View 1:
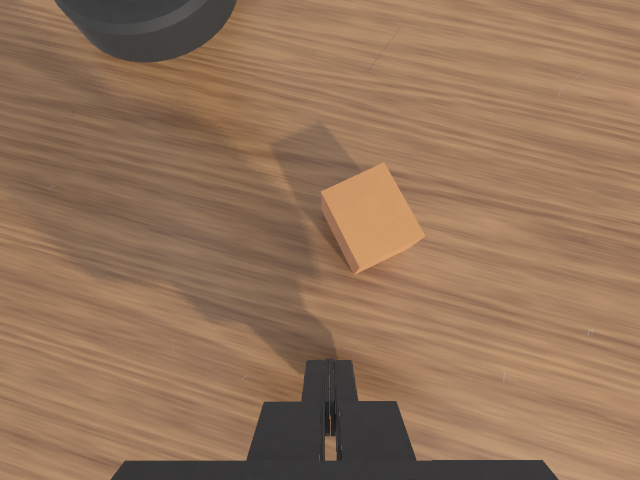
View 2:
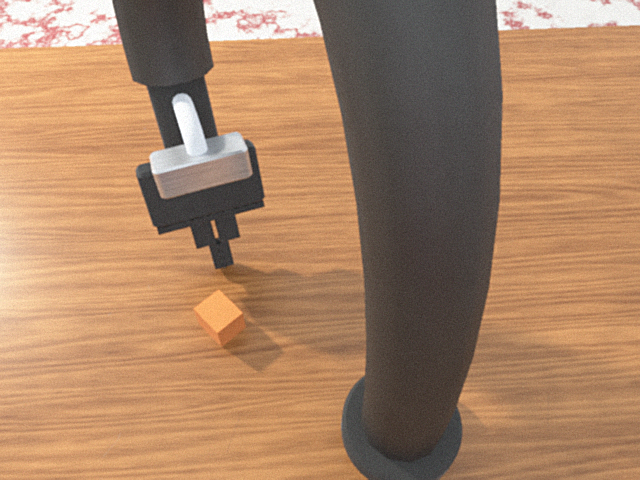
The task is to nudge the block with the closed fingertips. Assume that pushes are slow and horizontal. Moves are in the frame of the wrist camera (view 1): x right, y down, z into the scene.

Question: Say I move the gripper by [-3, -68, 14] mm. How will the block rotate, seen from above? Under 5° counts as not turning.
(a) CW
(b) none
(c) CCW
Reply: a

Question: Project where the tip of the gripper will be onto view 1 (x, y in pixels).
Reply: [322, 205]

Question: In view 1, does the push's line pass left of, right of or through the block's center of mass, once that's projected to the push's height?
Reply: Left of it
